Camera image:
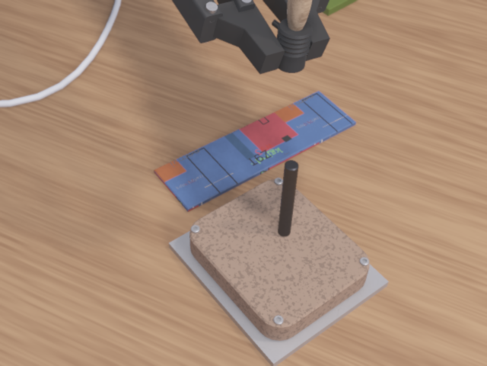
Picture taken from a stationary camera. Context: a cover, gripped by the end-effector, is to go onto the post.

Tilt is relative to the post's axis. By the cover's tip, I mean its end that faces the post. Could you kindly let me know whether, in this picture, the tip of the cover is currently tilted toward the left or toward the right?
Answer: The tip is tilted toward the left.
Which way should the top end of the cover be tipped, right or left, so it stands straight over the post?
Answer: It should be tipped left.
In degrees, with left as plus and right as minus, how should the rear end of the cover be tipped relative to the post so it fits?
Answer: +3°
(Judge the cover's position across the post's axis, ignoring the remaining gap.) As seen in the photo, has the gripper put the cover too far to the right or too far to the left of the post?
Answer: It has put it too far to the left.
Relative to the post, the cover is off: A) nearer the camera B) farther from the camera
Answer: A
